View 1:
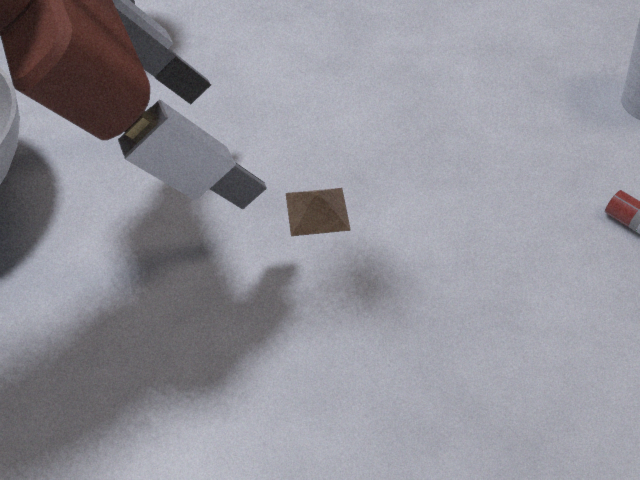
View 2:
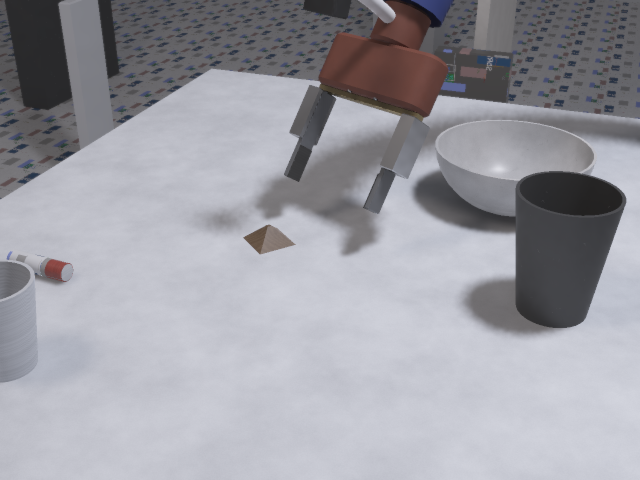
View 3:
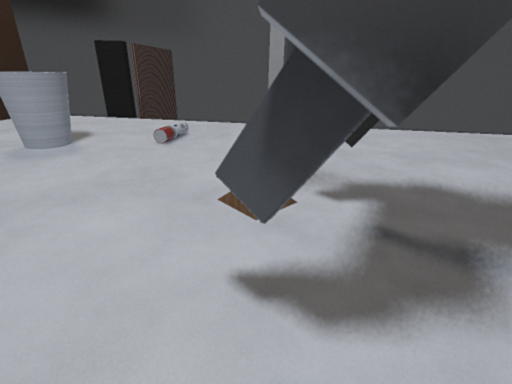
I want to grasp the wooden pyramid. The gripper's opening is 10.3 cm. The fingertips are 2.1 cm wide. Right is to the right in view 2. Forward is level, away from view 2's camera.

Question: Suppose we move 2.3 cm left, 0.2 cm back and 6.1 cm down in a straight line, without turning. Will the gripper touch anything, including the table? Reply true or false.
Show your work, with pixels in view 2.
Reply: Path of the gripper's tip: [329, 194] to [306, 247]
Height above the table: 5.0 cm to -1.1 cm
After 4.9 cm, a finger hits the table at [355, 253].
Answer: true
